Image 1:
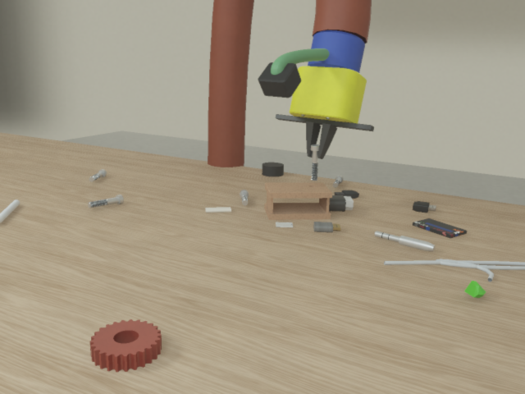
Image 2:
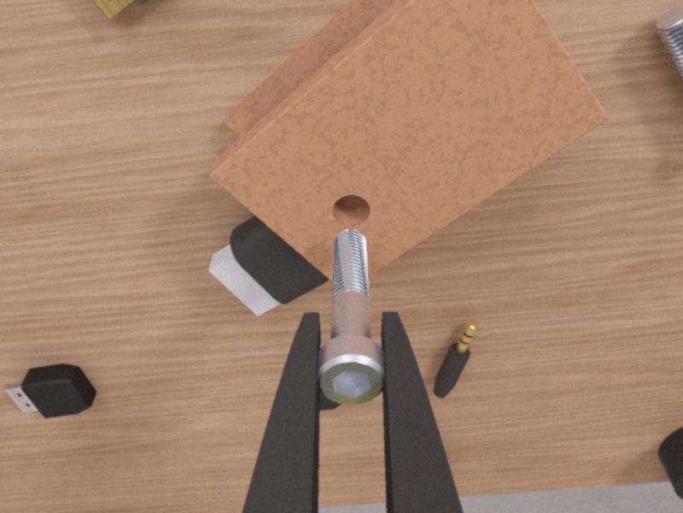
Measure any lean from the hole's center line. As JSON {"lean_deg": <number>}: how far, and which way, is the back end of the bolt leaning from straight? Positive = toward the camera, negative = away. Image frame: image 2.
{"lean_deg": 4}

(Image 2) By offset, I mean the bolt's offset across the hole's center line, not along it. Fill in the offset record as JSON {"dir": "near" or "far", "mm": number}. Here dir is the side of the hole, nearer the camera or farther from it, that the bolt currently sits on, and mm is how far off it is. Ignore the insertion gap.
{"dir": "far", "mm": 3.9}
